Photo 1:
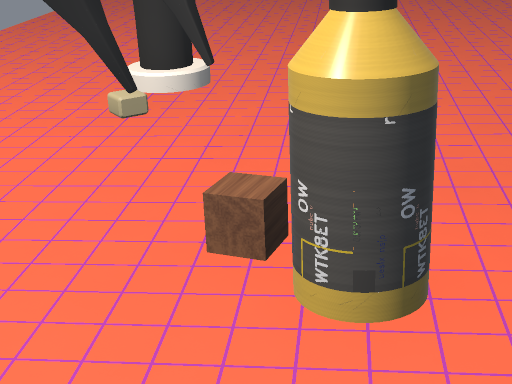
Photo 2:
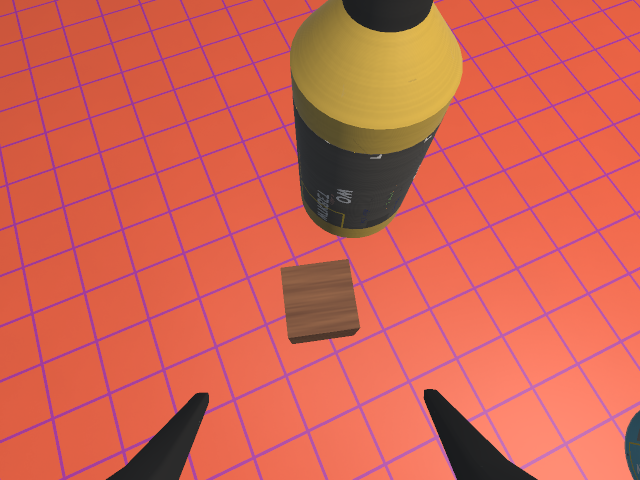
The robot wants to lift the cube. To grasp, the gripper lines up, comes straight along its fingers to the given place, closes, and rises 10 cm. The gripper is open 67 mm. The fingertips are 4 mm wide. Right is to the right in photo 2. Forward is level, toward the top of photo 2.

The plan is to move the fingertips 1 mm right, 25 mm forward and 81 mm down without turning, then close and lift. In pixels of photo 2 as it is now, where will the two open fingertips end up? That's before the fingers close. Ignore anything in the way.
[255, 340] and [382, 338]

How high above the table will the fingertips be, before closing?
8 mm

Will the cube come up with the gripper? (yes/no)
no

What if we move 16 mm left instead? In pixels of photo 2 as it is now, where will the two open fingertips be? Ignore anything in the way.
[157, 397] and [372, 394]

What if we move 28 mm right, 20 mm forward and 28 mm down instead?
[302, 340] and [471, 338]

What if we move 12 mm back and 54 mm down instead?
[239, 421] and [393, 419]

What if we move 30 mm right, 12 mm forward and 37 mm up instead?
[299, 348] and [585, 344]

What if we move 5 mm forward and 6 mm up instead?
[205, 379] and [427, 376]

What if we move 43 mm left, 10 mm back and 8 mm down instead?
[77, 430] and [286, 427]

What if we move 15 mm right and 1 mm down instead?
[259, 395] and [471, 392]

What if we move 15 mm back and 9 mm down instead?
[211, 446] and [420, 442]
